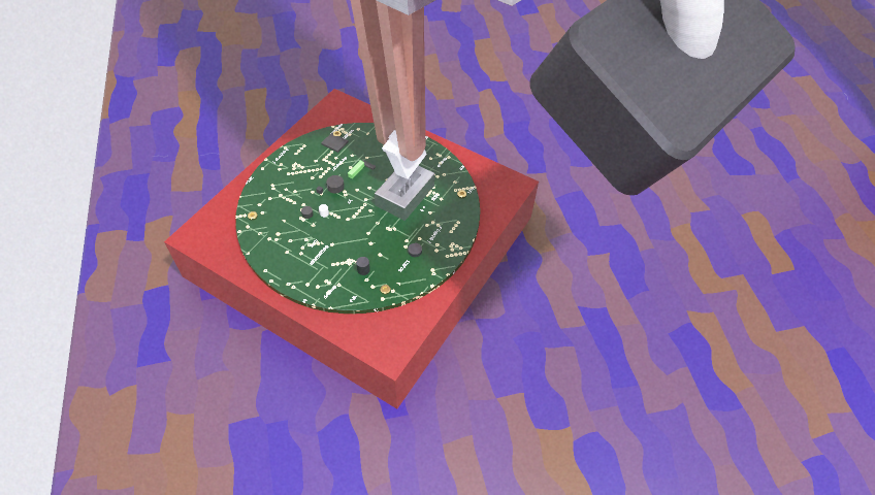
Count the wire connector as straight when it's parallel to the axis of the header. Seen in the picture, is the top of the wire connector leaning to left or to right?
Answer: left

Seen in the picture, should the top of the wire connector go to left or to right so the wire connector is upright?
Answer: right

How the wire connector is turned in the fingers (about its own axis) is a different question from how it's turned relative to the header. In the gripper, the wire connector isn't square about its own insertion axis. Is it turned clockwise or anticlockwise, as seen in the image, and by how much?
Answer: anticlockwise, 8°

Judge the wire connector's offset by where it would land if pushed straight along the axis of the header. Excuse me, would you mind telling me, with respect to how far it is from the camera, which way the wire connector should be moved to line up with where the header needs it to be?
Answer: Nearer the camera

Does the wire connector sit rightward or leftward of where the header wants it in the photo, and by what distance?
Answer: Rightward, 3 mm

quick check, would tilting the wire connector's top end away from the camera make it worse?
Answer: no
